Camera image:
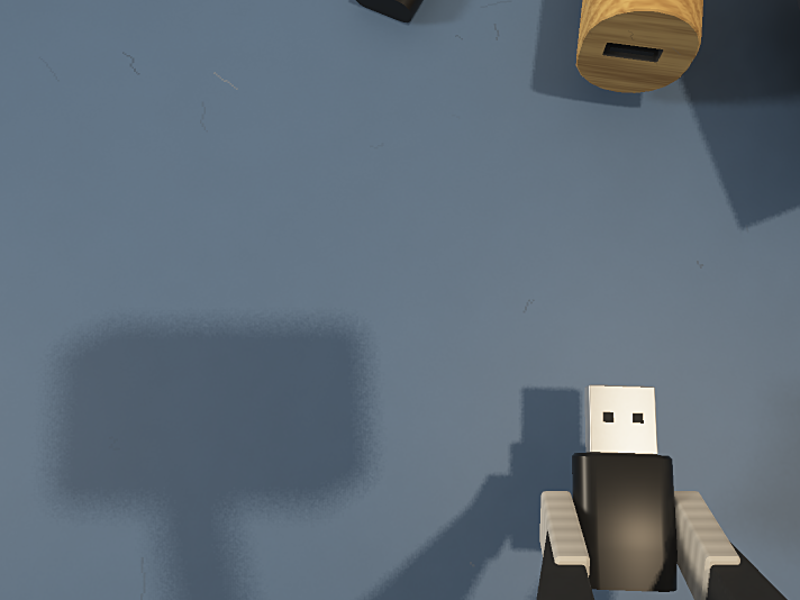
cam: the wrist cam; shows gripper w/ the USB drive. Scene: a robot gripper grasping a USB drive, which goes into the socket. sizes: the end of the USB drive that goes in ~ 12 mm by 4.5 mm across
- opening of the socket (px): (632, 52)
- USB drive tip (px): (619, 386)
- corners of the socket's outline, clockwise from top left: (606, 42), (664, 49), (657, 62), (601, 55)
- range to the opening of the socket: 15.4 cm
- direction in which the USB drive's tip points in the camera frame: [0.03, -0.97, 0.26]
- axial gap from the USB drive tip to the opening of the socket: 73.3 mm
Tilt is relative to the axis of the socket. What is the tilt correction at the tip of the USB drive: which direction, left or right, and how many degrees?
Right, 6°
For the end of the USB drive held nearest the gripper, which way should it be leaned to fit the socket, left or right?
left
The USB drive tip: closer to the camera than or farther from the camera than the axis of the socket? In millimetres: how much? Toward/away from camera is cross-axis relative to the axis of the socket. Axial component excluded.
closer, 4.2 mm
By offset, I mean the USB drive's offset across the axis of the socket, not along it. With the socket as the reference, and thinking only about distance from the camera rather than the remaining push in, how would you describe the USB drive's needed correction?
Further from the camera
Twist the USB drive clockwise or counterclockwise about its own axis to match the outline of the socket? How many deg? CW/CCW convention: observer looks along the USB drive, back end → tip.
clockwise, 1 degree
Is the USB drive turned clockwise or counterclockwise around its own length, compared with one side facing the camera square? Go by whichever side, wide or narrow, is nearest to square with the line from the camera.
clockwise
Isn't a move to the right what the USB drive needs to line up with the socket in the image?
No
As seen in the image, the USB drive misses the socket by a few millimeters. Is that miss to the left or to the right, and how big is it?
To the right, 2.7 mm
